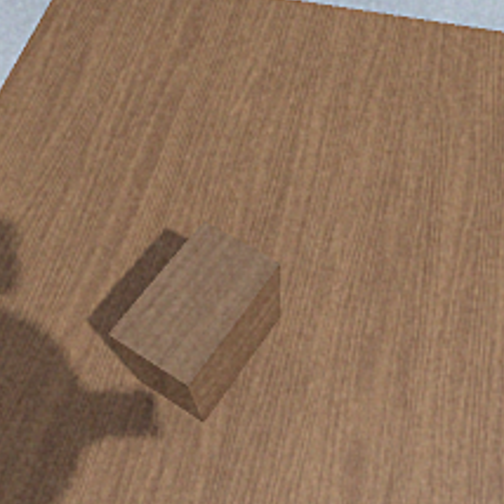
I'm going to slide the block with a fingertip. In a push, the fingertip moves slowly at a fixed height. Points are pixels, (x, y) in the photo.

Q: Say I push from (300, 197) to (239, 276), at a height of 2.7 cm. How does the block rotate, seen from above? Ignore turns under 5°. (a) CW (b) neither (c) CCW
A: b

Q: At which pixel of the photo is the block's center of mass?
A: (204, 324)

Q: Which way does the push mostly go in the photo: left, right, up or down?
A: down
